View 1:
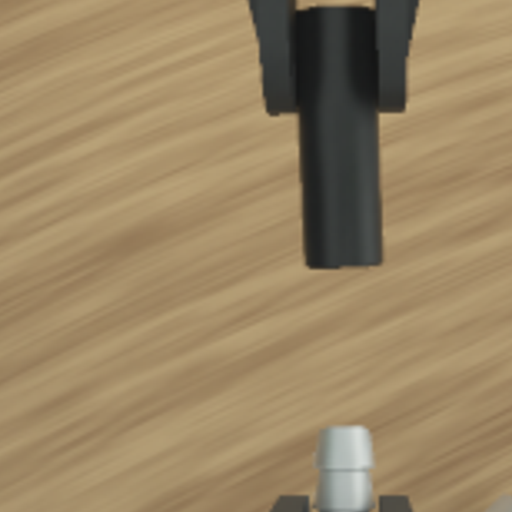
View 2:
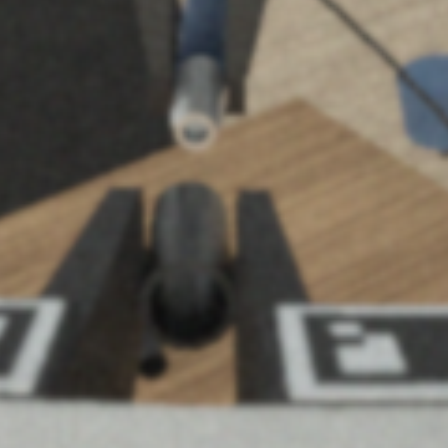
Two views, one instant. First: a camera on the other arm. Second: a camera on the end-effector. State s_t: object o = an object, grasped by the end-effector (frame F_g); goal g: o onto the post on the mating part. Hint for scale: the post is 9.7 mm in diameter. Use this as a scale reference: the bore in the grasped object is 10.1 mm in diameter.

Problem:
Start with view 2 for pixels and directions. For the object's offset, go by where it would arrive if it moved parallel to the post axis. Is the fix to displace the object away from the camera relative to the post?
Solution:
No
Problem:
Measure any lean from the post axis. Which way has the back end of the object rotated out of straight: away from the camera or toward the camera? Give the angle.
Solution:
Toward the camera, 15°
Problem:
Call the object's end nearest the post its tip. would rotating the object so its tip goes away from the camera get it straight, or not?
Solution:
no
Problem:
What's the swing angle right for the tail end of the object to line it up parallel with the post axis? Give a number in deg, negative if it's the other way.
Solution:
-1
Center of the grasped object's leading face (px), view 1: [344, 265]
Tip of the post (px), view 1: [344, 428]
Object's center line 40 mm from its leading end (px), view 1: [333, 15]
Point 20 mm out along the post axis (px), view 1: [344, 298]
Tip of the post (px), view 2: [195, 132]
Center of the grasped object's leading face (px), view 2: [189, 217]
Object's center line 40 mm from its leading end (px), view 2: [188, 305]
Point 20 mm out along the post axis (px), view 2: [190, 185]
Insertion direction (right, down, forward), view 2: [0.02, -0.49, 0.87]
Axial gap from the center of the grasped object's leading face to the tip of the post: 25.6 mm
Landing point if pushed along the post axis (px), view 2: [195, 145]
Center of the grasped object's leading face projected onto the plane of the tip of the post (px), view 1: [343, 428]
